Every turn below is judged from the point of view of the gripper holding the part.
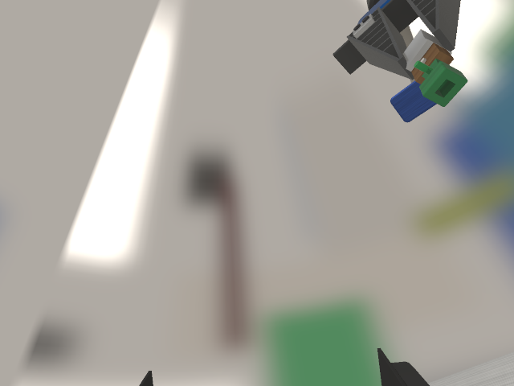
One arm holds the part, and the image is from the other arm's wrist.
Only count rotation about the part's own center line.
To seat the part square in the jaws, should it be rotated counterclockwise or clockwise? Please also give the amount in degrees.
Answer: Counterclockwise, 19°
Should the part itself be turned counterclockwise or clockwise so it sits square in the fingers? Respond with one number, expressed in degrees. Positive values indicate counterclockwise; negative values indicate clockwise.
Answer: 19
